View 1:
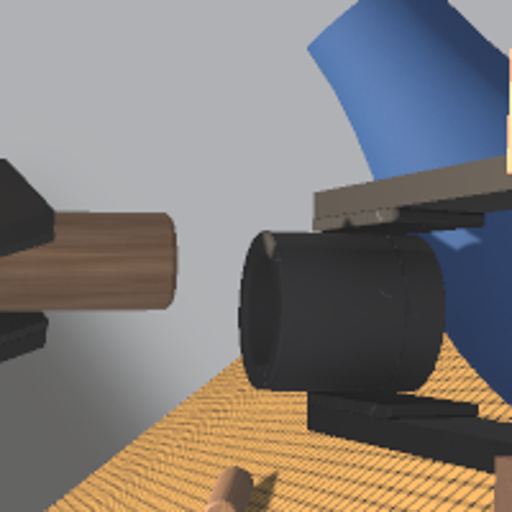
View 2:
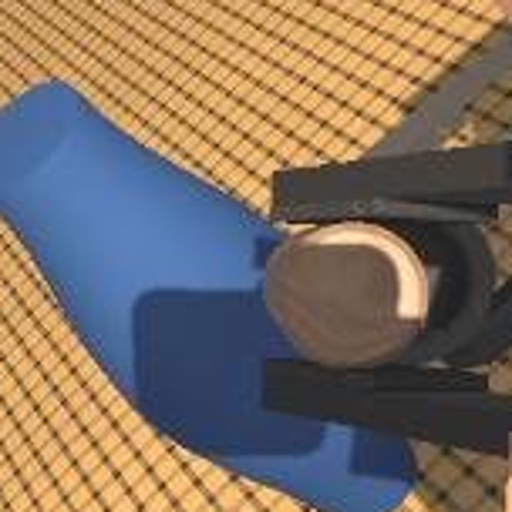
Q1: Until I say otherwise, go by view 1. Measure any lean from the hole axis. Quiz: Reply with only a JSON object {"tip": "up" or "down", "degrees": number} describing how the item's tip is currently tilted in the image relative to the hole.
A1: {"tip": "up", "degrees": 2}
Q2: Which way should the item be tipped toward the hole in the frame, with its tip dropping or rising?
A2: dropping
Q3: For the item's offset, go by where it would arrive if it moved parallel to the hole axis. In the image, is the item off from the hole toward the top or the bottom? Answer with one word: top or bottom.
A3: top
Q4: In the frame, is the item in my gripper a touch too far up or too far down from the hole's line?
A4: up
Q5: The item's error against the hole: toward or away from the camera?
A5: Away
